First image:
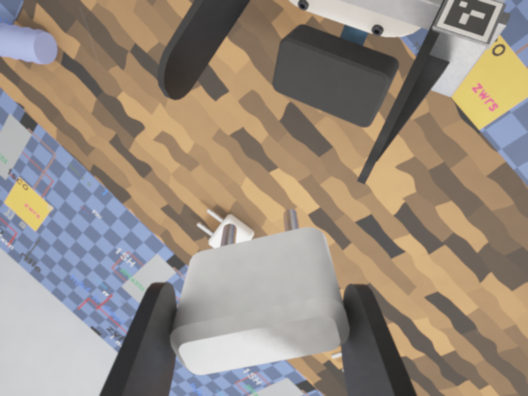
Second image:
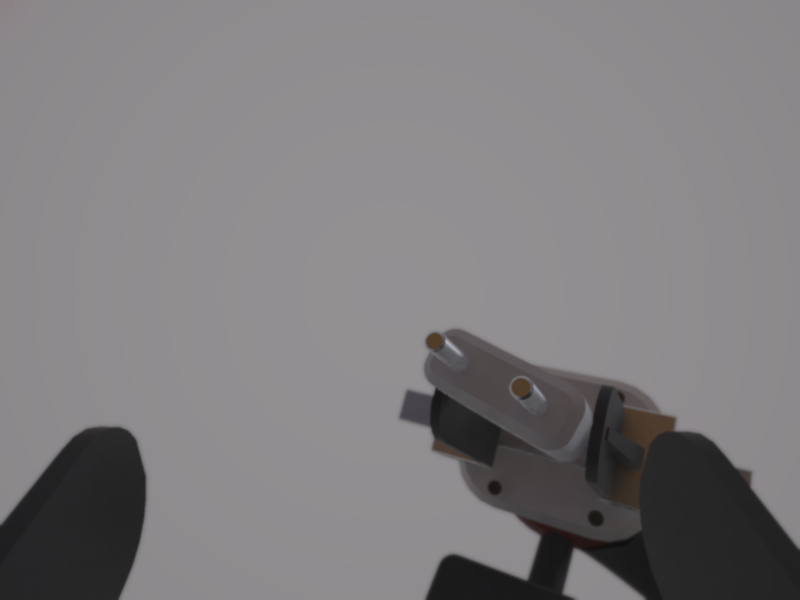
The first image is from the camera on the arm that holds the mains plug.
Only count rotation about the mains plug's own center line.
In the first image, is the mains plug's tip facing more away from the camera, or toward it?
away
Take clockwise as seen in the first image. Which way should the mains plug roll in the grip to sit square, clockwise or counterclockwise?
clockwise
